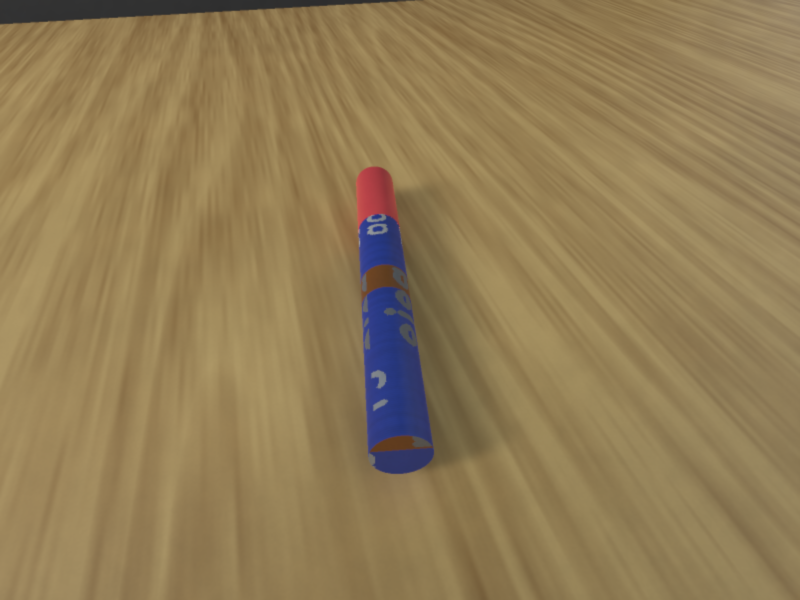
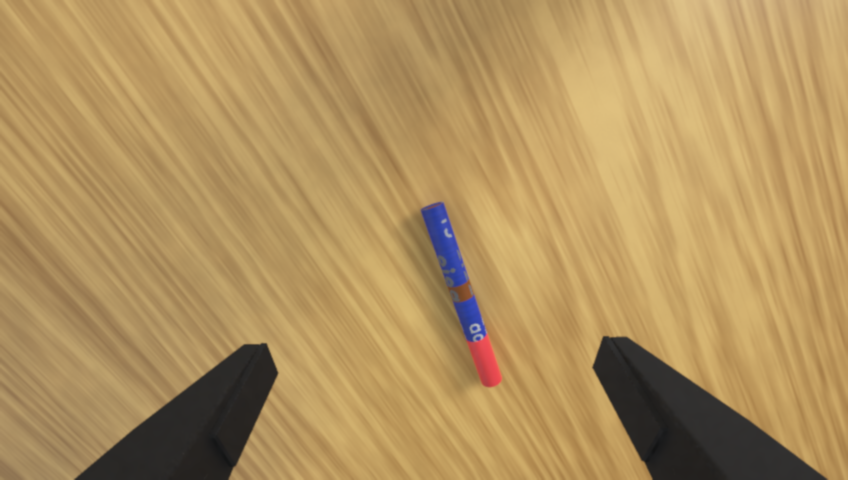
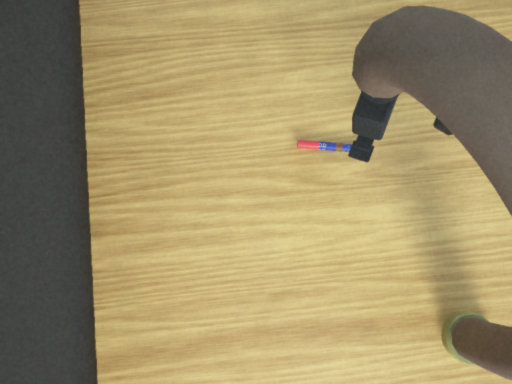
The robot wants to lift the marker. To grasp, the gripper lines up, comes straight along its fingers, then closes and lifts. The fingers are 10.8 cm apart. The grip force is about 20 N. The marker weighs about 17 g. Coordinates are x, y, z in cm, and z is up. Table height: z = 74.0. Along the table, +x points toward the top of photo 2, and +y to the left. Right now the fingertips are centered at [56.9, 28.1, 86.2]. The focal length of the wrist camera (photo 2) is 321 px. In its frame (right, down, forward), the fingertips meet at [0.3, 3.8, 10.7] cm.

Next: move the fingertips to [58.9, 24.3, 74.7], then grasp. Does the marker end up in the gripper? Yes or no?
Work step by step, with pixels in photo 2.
Open fingertips: [407, 226] and [570, 221]
Their height above the table: 0.7 cm
Way in: clear.
The fingers overlap it by 1.2 cm from their tips.
Width at the pads: 1.5 cm
Once gripped, the pads press on it head-on.
Weight: about 17 g
Center of mass: [464, 299]
The pads can hold that.
Answer: Yes

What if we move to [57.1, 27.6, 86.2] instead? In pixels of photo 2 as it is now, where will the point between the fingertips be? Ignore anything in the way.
[447, 348]

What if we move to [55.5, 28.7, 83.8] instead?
[418, 349]

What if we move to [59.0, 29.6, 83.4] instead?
[395, 266]

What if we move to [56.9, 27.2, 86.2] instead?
[460, 354]

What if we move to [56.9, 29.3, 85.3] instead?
[399, 339]

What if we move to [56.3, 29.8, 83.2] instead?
[394, 323]

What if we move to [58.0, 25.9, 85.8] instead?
[498, 320]

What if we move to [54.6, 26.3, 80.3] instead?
[465, 326]
